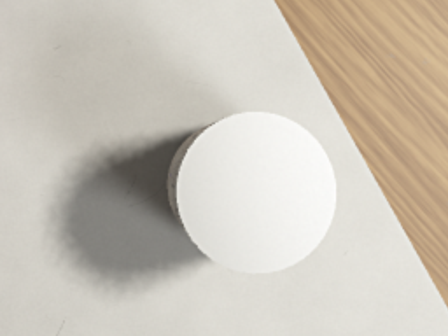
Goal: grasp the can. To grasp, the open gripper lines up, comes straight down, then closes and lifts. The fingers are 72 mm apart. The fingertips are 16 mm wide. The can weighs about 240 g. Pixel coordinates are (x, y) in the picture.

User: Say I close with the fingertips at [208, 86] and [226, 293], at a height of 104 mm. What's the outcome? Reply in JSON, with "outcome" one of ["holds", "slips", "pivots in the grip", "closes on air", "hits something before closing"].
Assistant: {"outcome": "holds"}
